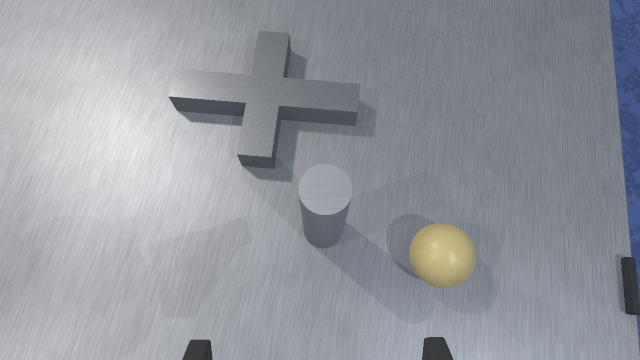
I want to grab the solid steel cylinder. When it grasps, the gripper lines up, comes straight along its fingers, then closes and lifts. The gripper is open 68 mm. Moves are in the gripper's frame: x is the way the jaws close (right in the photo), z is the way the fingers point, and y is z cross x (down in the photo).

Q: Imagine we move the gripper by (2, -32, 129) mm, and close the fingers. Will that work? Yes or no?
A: No
